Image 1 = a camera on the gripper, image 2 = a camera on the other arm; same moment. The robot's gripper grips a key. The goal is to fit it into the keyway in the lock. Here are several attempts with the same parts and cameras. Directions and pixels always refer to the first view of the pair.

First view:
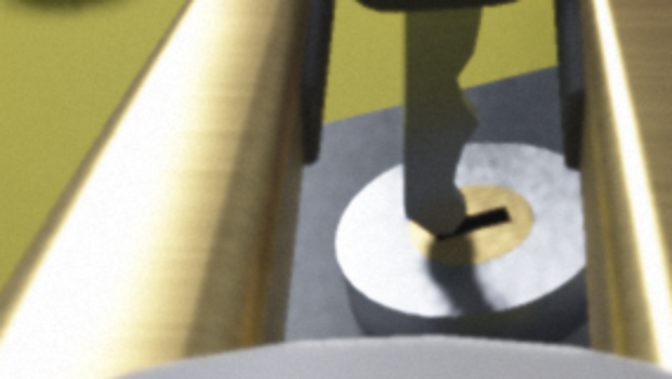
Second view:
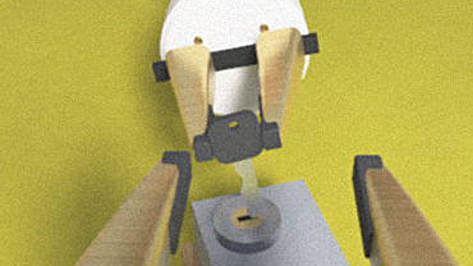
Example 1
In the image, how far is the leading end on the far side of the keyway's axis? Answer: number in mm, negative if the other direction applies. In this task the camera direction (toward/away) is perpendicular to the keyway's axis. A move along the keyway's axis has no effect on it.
-0.1

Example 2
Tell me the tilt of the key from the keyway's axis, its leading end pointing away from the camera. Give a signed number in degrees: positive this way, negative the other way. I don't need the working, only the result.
7

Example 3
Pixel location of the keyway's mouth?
(471, 223)

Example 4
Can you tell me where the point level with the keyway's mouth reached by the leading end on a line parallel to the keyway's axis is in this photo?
(440, 229)

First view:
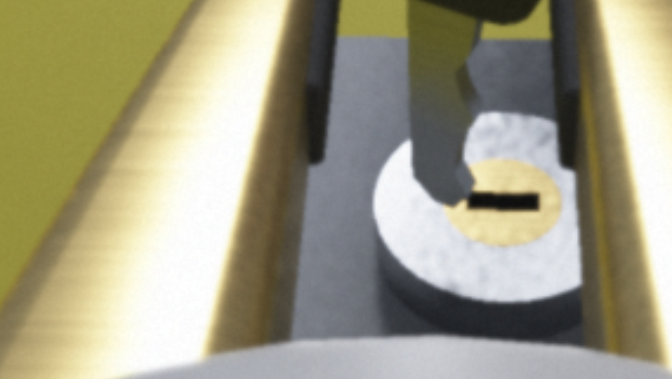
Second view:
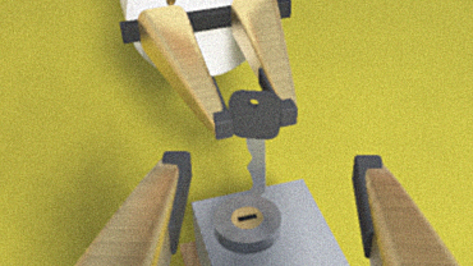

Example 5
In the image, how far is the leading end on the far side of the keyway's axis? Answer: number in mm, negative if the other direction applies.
-6.1

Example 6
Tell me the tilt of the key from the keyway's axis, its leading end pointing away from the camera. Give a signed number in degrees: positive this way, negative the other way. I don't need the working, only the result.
3

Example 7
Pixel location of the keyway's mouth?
(502, 201)

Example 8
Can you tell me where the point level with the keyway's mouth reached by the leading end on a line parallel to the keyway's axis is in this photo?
(448, 238)

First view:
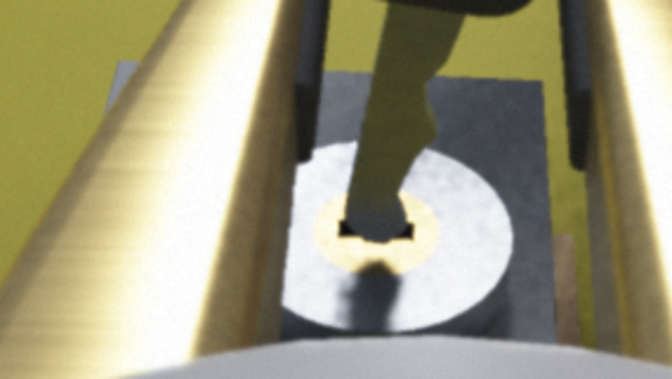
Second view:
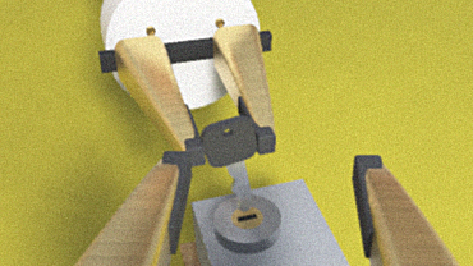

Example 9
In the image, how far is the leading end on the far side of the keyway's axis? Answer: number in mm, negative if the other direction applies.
-3.3

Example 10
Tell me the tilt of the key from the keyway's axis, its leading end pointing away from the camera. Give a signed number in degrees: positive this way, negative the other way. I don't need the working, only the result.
-3

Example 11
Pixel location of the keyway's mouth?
(376, 230)

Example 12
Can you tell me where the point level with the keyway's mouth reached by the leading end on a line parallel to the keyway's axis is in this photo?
(374, 251)

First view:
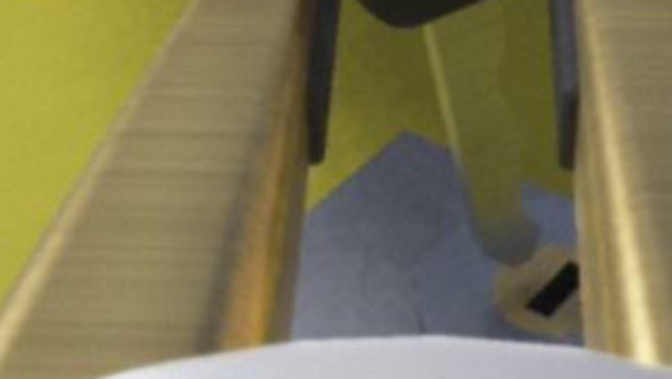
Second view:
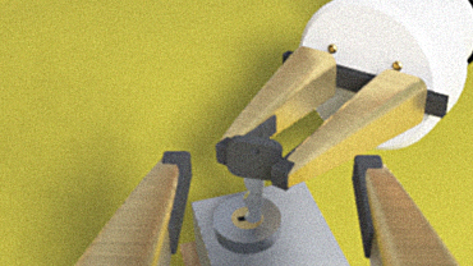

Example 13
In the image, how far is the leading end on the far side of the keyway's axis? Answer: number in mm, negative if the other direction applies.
2.2

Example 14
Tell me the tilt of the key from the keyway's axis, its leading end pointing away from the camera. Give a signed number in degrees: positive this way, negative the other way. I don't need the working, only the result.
-6

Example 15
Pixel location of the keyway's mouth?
(559, 289)

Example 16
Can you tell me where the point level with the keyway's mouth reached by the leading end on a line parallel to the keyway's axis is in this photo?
(518, 276)
